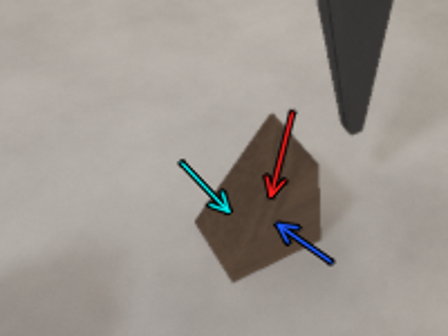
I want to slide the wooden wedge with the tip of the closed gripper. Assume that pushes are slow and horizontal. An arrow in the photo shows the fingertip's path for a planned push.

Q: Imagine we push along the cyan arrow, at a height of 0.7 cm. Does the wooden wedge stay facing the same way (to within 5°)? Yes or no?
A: No
